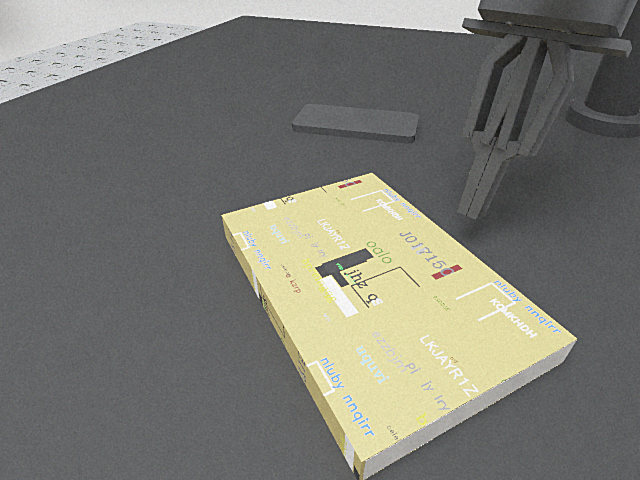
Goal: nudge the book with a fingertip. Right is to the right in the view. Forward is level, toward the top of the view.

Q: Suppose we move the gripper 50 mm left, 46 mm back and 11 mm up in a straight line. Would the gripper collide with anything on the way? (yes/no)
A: no
